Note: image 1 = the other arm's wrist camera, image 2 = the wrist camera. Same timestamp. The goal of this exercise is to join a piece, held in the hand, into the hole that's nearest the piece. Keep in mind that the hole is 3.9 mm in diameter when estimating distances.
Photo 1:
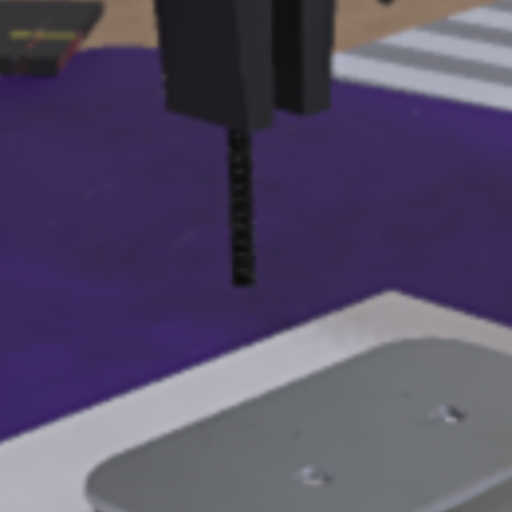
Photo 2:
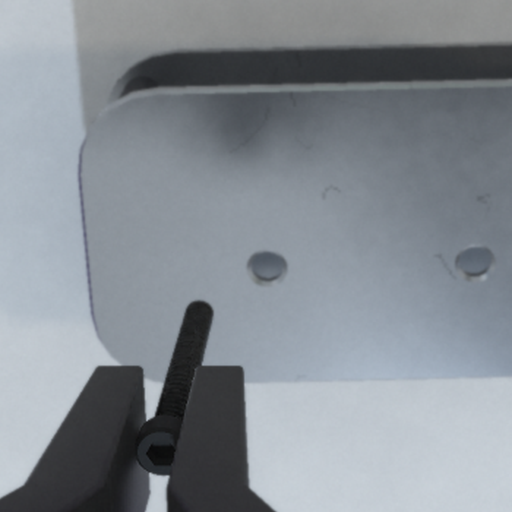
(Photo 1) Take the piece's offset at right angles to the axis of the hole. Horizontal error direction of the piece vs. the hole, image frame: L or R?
L
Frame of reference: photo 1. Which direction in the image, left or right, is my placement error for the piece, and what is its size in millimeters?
Left, 7.9 mm
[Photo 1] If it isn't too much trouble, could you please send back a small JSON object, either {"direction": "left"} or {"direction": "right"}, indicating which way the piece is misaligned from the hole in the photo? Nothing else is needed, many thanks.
{"direction": "left"}
